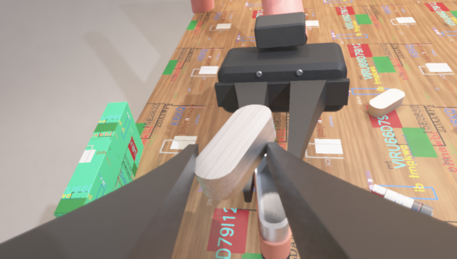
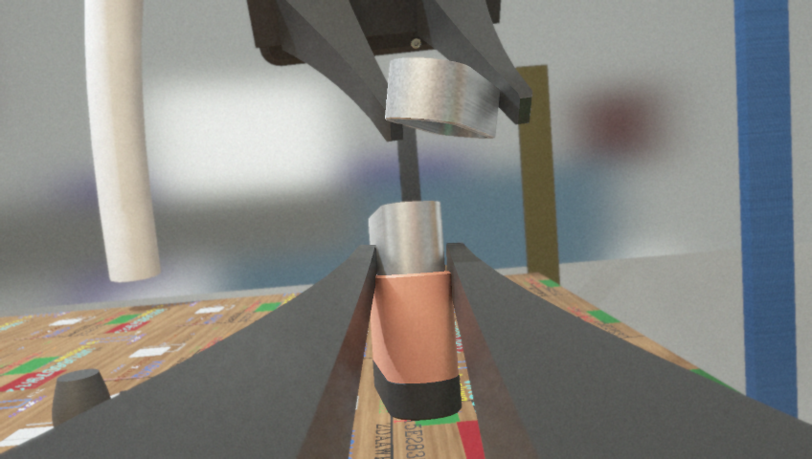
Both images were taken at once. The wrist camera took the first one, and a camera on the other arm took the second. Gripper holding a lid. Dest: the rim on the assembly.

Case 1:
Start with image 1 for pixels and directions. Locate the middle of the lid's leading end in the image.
(241, 159)
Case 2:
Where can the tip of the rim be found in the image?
(270, 186)
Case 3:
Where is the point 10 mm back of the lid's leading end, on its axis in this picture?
(236, 144)
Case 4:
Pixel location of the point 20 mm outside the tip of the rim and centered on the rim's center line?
(269, 165)
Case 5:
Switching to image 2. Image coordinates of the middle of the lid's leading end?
(445, 129)
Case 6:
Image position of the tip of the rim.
(400, 211)
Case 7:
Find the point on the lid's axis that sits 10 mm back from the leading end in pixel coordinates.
(448, 93)
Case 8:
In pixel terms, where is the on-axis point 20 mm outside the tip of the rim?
(395, 141)
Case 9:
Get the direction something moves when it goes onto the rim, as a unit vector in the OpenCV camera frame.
[0.07, 1.00, -0.07]
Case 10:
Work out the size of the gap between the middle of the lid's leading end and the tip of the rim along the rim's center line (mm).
22.0
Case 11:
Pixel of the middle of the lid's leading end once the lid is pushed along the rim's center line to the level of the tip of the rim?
(450, 207)
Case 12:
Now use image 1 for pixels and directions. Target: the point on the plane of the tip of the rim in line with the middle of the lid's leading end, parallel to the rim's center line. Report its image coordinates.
(244, 182)
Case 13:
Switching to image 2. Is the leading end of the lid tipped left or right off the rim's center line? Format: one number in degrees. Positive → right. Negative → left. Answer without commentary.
-10
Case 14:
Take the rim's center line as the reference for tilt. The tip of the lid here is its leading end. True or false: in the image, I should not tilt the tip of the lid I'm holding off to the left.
True
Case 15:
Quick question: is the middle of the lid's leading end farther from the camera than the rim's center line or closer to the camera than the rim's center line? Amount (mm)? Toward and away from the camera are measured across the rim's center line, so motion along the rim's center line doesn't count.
0.9 mm closer
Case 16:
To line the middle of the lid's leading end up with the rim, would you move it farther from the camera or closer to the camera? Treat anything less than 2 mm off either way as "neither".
neither
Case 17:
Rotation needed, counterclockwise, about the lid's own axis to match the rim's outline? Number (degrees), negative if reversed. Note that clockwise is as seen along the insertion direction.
+31
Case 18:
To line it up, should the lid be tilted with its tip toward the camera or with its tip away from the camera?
Tilt it 10° with its tip toward the camera.
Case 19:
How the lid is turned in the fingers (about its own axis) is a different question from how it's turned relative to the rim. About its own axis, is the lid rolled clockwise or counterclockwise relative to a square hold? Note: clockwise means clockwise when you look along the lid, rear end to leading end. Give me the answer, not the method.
clockwise
